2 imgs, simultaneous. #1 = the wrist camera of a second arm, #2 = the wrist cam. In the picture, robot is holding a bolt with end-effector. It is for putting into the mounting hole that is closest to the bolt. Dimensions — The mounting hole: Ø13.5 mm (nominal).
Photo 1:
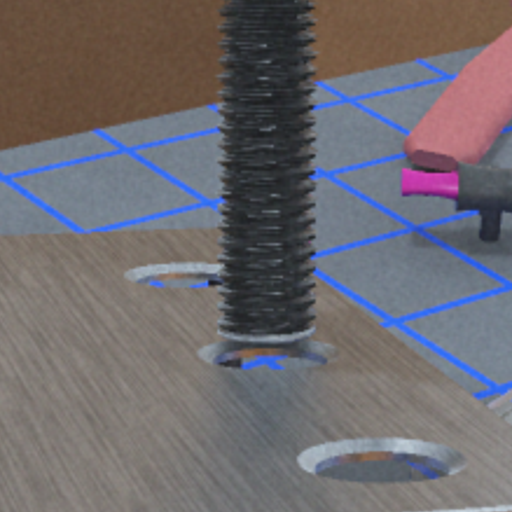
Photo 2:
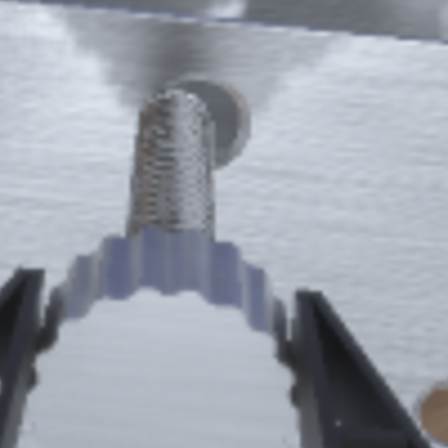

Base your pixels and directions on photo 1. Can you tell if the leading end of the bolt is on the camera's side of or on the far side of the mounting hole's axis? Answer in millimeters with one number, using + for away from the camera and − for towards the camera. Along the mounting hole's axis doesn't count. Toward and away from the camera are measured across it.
3.6
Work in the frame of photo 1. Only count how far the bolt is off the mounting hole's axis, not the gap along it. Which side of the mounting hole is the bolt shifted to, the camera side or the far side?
The far side, 3.6 mm.
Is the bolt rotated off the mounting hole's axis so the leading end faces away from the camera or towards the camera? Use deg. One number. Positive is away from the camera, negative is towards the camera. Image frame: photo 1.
0.0
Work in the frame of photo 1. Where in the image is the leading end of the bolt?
[266, 333]
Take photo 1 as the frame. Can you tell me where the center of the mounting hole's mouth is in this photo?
[269, 353]
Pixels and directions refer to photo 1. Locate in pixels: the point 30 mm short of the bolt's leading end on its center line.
[267, 79]
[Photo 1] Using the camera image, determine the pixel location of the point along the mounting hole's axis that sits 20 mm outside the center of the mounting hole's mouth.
[270, 183]
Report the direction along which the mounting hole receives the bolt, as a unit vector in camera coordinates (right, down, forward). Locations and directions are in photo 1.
[-0.02, 0.98, 0.18]
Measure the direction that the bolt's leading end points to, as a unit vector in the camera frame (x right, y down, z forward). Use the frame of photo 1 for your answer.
[-0.02, 0.98, 0.18]
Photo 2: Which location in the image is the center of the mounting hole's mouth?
[197, 123]
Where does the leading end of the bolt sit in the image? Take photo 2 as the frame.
[174, 124]
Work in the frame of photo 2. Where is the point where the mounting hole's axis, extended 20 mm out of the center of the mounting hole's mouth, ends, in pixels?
[197, 202]
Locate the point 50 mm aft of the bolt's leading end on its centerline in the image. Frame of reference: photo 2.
[163, 371]
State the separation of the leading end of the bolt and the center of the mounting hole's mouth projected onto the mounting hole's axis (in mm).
1.6 mm
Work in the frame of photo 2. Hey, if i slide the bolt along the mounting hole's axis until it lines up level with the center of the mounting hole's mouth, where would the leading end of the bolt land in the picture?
[175, 118]
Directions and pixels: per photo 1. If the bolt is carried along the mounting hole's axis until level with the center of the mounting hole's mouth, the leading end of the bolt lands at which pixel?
[266, 346]
